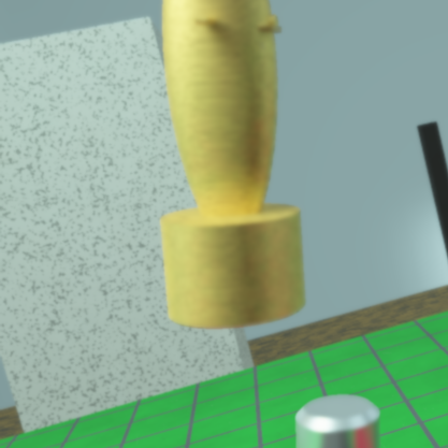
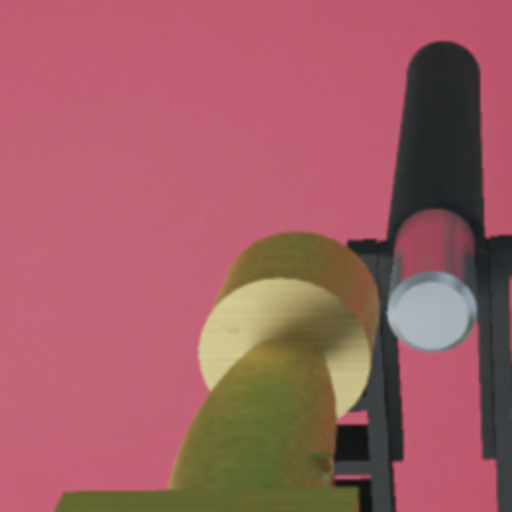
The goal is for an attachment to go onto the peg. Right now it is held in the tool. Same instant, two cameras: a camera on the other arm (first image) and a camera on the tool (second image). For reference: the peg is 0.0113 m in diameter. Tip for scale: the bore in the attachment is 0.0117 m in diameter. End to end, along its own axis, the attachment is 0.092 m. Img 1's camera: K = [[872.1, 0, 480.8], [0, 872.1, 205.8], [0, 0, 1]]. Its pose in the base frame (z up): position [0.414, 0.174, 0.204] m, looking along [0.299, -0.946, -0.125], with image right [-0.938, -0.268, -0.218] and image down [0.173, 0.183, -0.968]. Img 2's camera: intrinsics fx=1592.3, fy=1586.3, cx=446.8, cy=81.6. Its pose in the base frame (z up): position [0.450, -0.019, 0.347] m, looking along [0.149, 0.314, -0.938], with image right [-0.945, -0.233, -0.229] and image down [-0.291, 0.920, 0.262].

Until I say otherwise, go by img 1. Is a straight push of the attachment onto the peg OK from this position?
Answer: No. Move the attachment 13.0 mm right and 10.5 mm to the near side. Then push it straight on.

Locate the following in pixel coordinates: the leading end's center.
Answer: [238, 309]

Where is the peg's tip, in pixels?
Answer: [337, 406]

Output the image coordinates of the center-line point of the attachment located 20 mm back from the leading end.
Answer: [228, 170]

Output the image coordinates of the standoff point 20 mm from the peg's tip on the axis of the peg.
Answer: [334, 262]

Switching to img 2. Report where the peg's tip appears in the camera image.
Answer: [432, 315]

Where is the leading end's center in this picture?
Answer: [300, 303]

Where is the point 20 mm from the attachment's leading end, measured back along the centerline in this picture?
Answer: [276, 383]

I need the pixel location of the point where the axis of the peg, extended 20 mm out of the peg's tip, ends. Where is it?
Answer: [428, 388]

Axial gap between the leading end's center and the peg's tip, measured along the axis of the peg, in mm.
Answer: 11.6 mm

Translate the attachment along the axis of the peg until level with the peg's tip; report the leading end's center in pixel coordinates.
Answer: [309, 265]

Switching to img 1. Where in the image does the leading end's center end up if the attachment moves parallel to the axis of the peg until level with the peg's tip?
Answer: [241, 388]

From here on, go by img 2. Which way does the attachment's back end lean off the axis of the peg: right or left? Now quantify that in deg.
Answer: 1 degree left
